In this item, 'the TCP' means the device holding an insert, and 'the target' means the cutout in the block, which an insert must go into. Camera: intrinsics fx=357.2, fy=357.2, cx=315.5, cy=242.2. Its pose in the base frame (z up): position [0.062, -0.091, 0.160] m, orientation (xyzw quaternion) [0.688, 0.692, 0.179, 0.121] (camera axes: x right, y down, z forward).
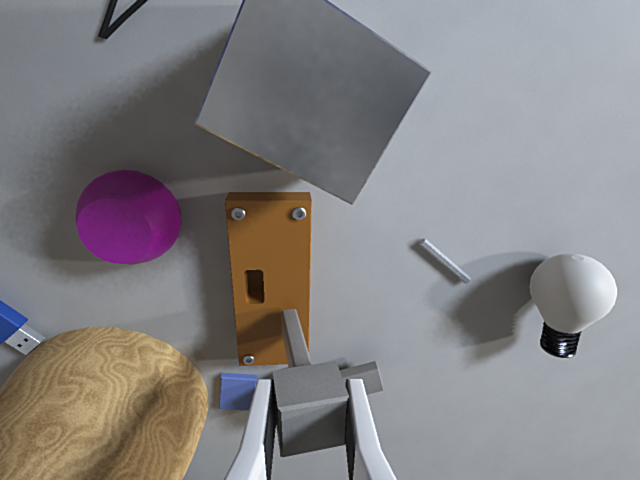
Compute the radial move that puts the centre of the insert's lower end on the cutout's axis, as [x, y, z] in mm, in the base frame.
[-18.7, -16.2, 0.0]
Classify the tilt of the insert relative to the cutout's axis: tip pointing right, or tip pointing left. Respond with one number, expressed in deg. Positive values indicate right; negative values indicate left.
-8
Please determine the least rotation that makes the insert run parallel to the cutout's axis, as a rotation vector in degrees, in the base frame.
[8, 1, 0]
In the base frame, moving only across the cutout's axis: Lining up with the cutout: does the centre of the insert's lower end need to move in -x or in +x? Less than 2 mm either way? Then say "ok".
-x
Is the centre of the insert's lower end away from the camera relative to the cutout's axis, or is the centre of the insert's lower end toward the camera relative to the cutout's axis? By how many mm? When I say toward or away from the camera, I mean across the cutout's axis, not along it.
17.4 mm away
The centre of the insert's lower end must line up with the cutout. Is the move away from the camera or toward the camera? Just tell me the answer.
toward
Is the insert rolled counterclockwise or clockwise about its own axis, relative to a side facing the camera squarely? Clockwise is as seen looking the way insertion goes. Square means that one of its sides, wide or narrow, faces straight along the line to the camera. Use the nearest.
clockwise
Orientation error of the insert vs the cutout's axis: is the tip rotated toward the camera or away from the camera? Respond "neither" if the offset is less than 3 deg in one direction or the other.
neither
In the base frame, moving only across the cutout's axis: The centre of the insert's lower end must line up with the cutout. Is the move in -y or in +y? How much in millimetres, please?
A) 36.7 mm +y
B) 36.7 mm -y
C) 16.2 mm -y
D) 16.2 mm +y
C
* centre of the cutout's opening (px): [254, 287]
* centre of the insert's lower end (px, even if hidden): [289, 323]
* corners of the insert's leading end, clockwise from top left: [282, 310], [295, 309], [295, 335], [283, 337]
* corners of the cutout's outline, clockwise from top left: [243, 269], [263, 269], [264, 303], [246, 304]
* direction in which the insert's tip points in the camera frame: [-0.21, -0.40, 0.89]
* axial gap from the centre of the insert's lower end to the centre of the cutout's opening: 3.9 mm
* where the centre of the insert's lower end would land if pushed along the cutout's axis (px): [289, 318]
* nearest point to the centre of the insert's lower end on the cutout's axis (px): [253, 291]
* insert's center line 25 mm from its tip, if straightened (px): [289, 359]
